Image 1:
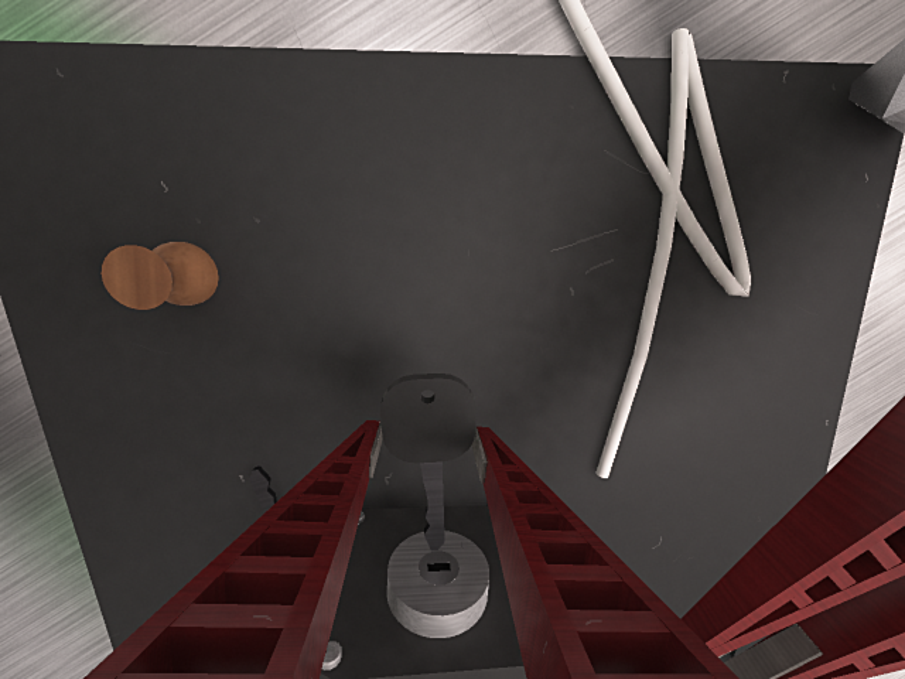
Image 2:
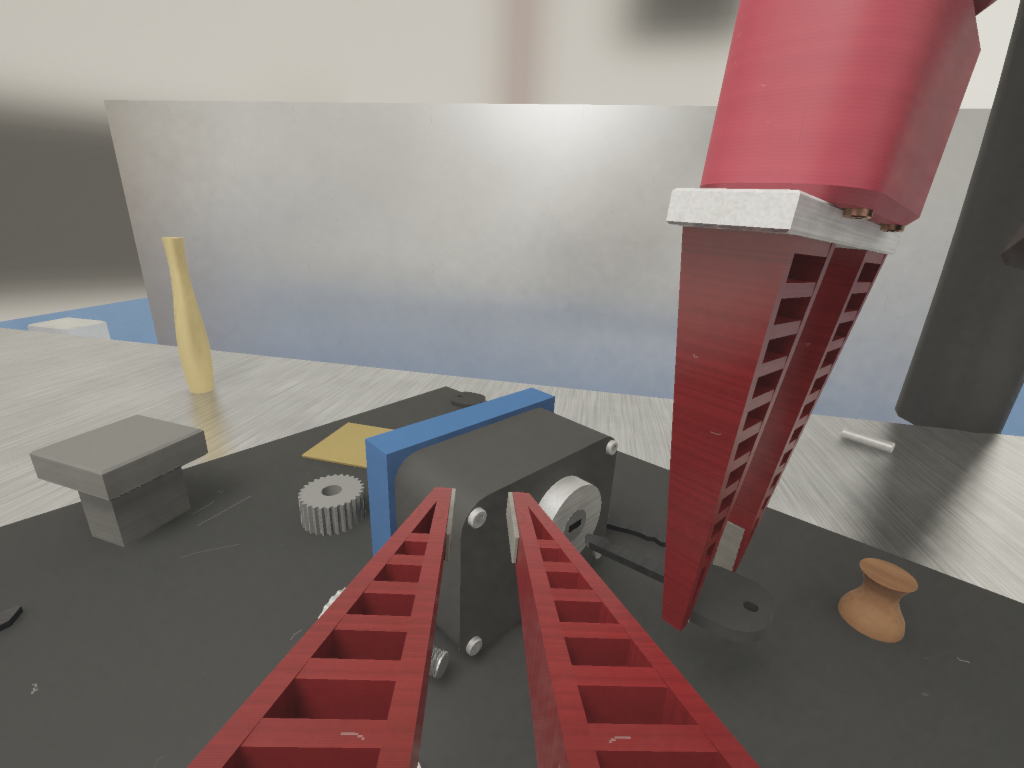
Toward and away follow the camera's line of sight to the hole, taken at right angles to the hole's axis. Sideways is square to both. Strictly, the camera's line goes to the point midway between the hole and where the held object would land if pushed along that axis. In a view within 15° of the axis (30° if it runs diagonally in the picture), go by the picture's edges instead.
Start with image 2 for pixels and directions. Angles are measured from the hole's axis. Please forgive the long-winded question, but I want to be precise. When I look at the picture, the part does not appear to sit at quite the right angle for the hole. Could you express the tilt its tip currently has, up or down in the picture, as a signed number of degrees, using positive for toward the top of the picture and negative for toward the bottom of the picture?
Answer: -7°
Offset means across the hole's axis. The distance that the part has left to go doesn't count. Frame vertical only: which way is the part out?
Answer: Toward the bottom
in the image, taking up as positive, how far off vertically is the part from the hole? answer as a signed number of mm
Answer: -1.5 mm
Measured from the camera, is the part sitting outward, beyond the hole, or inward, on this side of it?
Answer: Outward
